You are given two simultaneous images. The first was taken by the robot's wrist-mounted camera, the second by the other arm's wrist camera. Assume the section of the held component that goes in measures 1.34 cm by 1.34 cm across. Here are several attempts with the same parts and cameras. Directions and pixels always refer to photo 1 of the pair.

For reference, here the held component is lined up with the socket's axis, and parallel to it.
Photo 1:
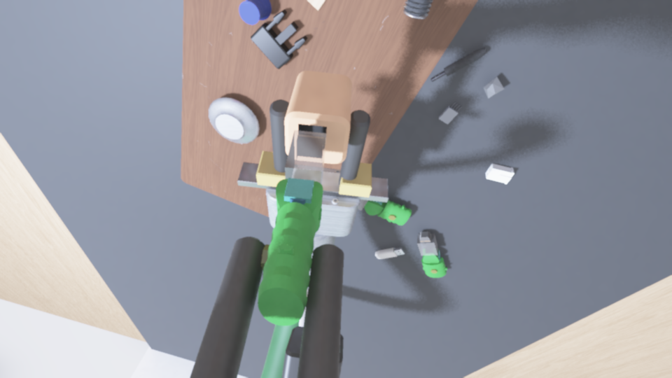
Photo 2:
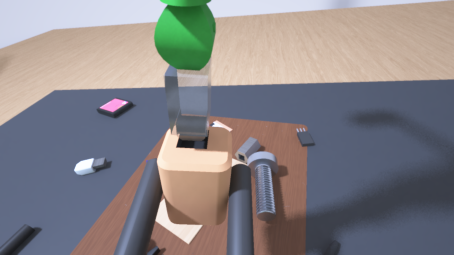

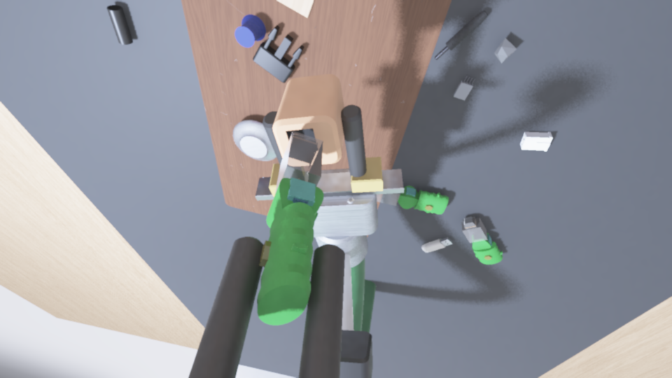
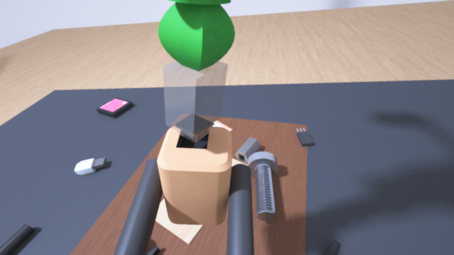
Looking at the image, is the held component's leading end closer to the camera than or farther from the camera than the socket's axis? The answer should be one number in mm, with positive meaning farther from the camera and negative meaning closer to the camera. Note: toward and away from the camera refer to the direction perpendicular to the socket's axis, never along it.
-0.4
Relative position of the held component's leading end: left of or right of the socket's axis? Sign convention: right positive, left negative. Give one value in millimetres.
0.3

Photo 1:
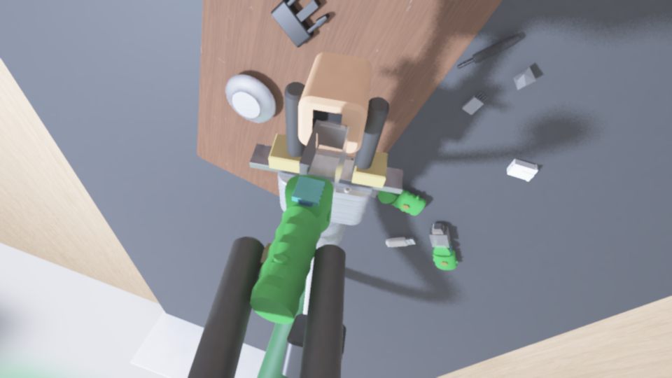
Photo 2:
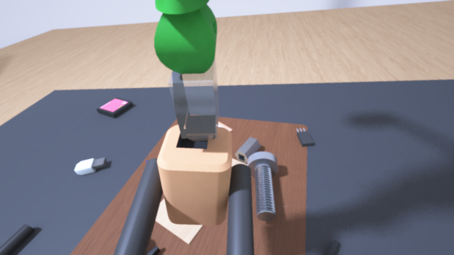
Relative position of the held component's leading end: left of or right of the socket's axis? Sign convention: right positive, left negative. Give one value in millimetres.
5.3

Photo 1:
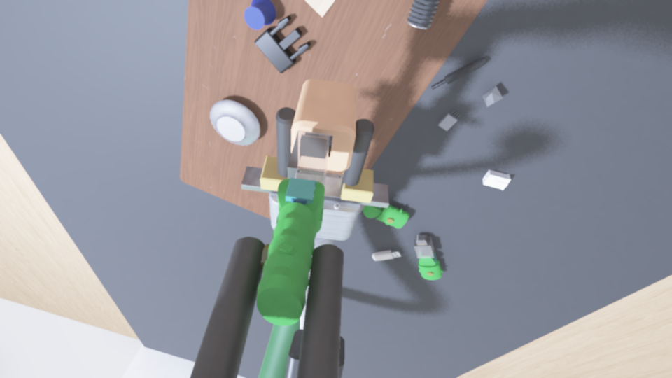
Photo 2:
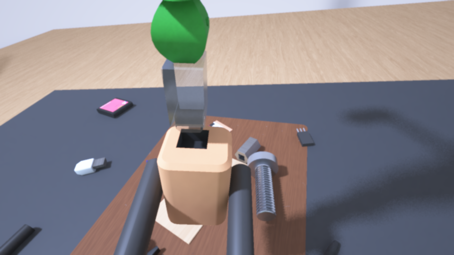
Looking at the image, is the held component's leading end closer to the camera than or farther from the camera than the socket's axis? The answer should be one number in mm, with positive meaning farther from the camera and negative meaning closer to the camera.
-5.6
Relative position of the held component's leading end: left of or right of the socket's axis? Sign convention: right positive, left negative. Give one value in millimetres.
-1.9
